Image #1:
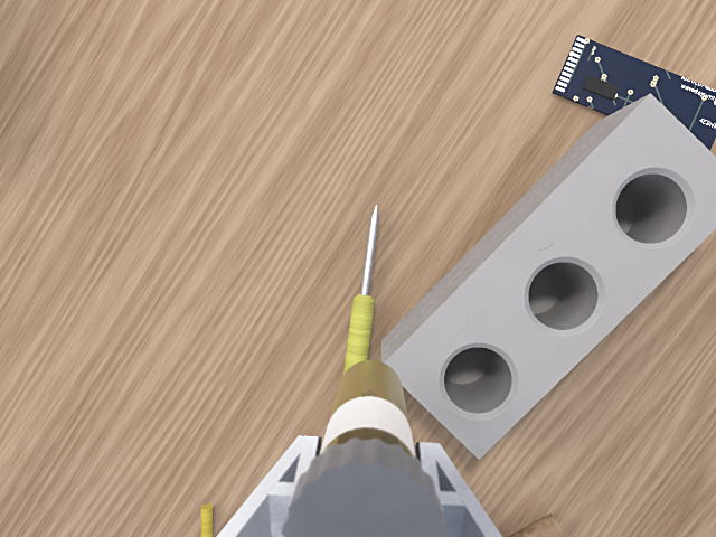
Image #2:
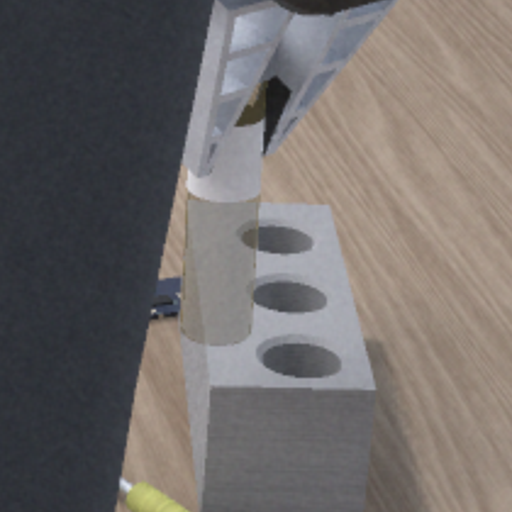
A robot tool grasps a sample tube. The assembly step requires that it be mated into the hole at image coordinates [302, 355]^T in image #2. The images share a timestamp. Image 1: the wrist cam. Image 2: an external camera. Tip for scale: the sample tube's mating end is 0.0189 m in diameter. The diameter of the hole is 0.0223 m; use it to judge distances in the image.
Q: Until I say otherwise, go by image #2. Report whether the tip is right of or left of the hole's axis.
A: left
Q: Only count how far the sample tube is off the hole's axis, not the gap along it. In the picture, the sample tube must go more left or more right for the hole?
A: More right
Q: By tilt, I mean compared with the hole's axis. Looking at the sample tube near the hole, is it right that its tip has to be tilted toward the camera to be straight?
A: No
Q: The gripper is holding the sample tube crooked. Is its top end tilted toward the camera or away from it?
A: away
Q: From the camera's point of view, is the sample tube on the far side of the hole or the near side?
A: The near side
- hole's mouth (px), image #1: (478, 381)
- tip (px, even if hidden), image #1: (370, 390)
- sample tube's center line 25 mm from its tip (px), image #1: (369, 416)
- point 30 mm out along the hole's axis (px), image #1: (498, 412)
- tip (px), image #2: (215, 332)
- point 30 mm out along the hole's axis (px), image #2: (310, 258)
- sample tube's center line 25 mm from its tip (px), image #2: (220, 245)
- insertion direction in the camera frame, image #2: [-0.08, 0.91, 0.40]
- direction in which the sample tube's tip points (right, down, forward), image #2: [-0.06, 0.92, 0.37]
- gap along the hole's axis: 18.4 mm
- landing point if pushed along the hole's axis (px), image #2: (211, 393)
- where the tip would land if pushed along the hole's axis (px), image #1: (372, 374)
